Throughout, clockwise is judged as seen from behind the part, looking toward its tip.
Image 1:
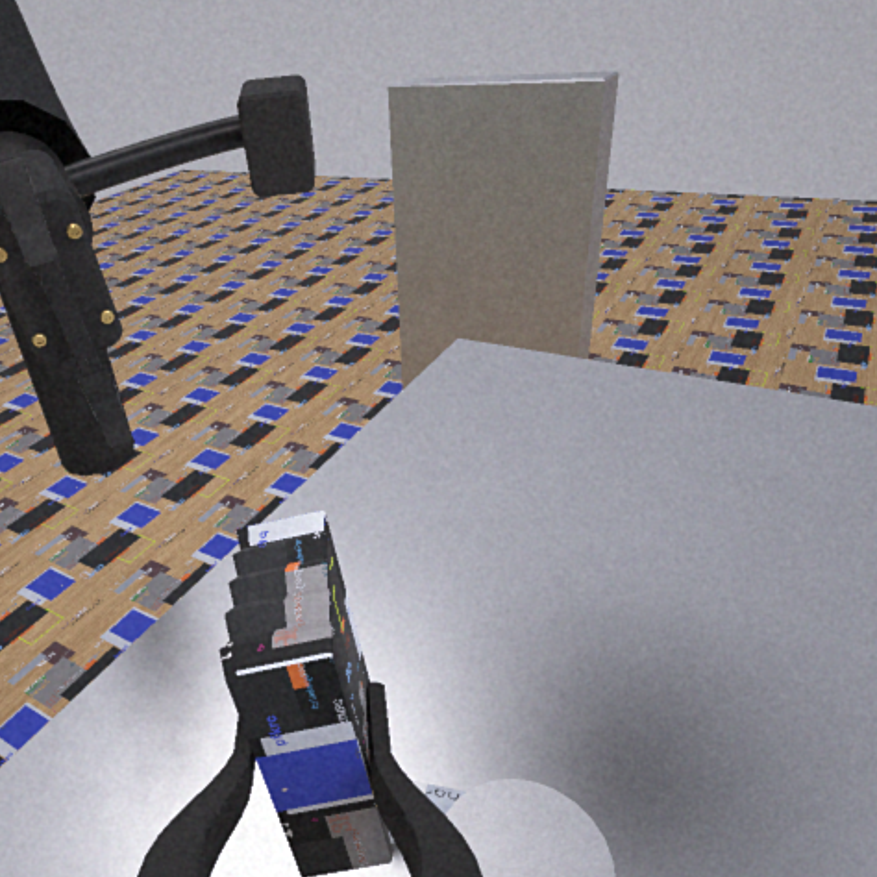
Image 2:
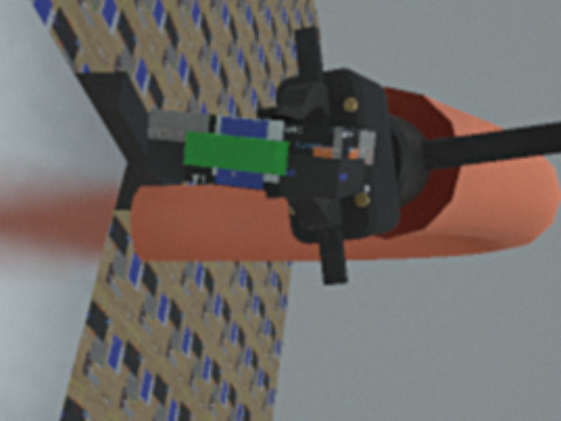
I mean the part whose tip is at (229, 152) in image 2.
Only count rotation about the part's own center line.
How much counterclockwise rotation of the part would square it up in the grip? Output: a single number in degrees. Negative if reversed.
-13
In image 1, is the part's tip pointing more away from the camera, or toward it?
away
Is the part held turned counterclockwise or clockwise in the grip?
counterclockwise
